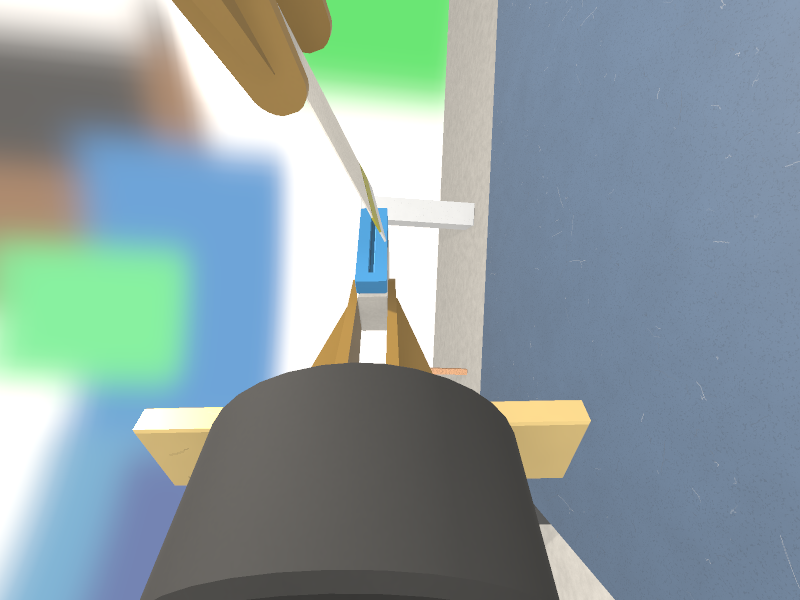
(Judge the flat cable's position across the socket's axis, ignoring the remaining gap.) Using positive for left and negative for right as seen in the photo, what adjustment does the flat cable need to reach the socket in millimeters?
+2.3 mm
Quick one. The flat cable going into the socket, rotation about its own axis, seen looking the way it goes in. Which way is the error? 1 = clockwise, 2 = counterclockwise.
2
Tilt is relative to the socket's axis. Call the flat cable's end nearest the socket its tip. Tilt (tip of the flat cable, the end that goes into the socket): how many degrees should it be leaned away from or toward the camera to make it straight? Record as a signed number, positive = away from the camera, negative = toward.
-6°
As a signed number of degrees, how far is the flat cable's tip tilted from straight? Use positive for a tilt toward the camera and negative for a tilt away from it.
-6°
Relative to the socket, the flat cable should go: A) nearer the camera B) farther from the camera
A
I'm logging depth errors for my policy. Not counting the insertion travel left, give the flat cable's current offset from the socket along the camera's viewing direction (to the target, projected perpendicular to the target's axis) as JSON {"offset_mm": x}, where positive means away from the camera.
{"offset_mm": 7.2}
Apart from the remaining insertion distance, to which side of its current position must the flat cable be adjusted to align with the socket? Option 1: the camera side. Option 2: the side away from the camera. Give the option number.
1
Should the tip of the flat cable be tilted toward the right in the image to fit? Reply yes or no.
no
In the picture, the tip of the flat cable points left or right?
right
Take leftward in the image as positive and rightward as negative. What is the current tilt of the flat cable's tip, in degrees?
-19°
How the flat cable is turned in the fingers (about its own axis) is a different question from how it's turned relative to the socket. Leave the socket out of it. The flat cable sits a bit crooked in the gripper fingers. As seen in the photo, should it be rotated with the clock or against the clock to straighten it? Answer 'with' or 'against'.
with
